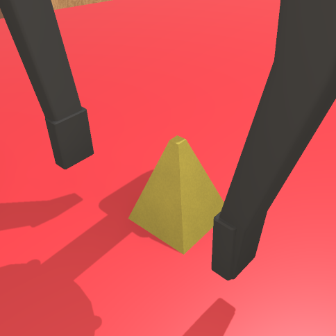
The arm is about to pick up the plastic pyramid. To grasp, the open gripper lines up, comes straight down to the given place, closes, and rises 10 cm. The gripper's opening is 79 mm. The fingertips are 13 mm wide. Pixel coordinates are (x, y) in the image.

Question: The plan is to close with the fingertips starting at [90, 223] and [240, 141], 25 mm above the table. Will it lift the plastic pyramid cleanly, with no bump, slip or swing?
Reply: Yes.
